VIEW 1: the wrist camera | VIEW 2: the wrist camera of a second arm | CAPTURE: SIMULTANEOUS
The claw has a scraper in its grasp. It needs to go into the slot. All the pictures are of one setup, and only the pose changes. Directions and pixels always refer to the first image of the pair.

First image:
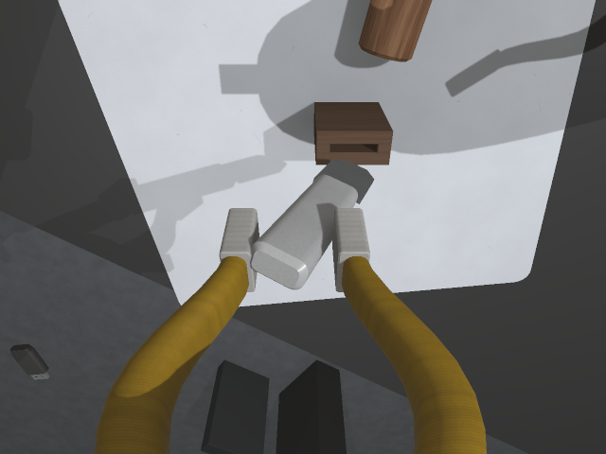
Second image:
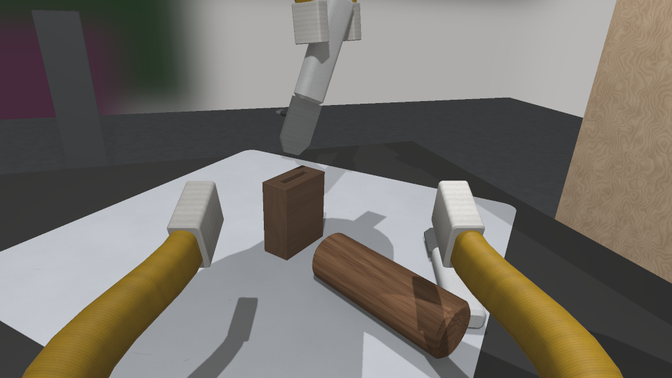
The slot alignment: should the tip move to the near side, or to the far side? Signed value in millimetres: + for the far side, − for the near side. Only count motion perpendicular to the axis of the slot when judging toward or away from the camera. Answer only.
-2.8
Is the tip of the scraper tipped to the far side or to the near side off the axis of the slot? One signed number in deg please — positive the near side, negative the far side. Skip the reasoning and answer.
-12.0
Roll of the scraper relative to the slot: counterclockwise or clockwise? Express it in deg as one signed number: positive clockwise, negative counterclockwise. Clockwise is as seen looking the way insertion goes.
17.5
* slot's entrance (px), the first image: (353, 148)
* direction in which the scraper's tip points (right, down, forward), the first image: [0.36, -0.43, 0.83]

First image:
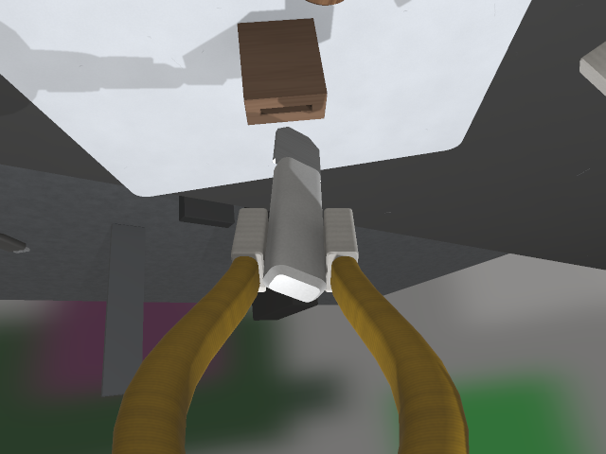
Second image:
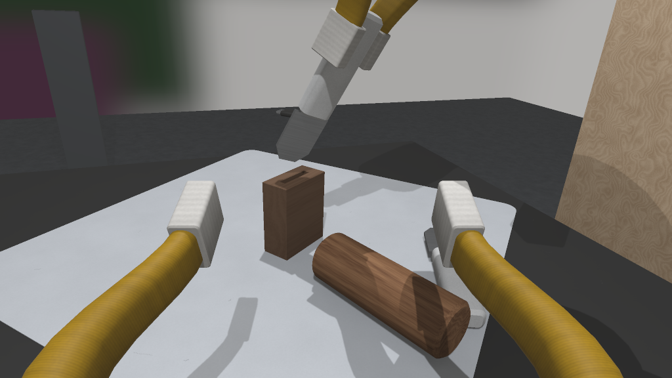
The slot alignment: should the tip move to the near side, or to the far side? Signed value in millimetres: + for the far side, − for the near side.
-2.9
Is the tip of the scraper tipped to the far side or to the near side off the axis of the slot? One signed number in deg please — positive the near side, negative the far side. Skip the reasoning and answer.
-27.7
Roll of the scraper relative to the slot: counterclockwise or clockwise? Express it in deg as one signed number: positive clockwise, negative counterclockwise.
30.1
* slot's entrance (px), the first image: (286, 110)
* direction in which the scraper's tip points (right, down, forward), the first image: [0.00, -0.65, 0.76]

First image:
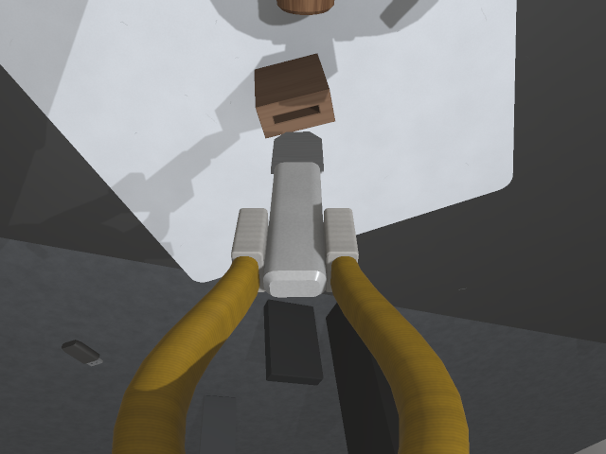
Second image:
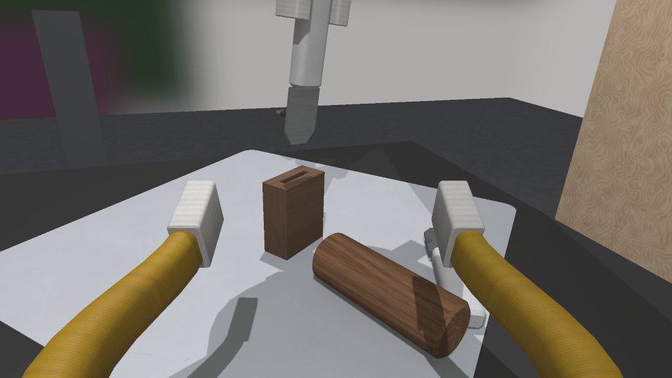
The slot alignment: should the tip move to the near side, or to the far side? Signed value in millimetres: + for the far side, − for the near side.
2.4
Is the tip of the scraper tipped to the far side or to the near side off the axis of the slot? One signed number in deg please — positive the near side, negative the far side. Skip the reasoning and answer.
-3.3
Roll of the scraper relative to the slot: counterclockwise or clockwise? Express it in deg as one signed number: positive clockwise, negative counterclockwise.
11.6
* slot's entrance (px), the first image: (296, 115)
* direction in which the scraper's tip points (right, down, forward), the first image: [0.00, -0.65, 0.76]
